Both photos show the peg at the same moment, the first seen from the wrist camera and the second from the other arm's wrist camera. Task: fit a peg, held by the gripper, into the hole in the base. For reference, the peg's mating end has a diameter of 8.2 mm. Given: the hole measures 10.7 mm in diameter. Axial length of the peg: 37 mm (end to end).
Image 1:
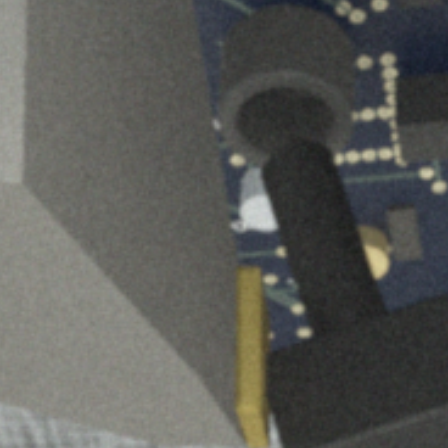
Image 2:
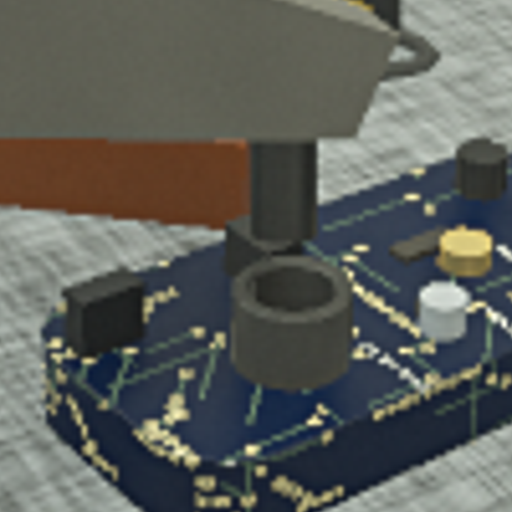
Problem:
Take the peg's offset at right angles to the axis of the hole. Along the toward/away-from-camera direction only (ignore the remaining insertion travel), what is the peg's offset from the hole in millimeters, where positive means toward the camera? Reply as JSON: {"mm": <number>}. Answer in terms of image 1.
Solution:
{"mm": 1}

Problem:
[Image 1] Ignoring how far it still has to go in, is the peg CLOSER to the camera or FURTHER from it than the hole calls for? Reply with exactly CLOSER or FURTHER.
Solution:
CLOSER

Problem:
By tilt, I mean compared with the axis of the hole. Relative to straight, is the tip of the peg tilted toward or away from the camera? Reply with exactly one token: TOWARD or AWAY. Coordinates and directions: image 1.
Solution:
TOWARD

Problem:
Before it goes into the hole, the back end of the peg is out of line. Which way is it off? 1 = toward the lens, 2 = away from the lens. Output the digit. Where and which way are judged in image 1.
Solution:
2

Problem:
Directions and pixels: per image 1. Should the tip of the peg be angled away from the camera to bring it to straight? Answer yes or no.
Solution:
yes

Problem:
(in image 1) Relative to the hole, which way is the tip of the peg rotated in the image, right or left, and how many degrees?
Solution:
Left, 17 degrees

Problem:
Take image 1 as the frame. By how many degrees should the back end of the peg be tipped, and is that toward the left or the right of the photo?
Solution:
17°, toward the left.

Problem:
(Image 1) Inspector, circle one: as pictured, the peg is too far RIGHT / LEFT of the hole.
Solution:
Right
